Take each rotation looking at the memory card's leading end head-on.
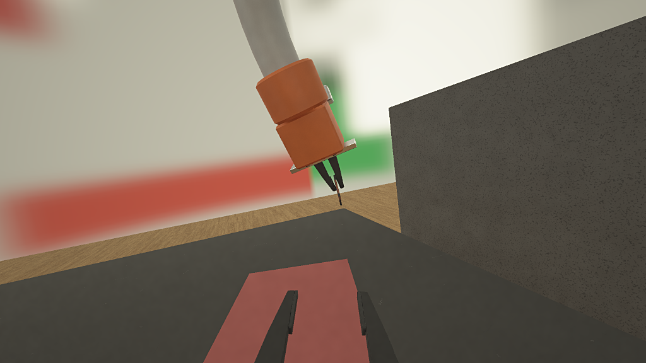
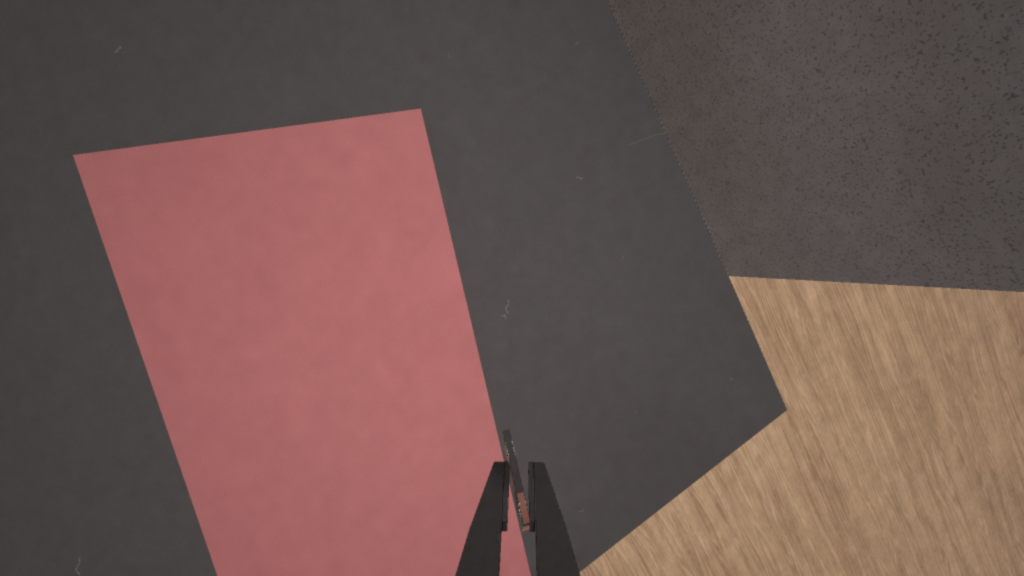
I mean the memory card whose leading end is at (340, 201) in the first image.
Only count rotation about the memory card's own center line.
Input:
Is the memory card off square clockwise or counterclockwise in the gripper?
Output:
Clockwise

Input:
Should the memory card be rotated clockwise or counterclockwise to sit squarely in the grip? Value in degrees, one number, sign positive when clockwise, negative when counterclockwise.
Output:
-15
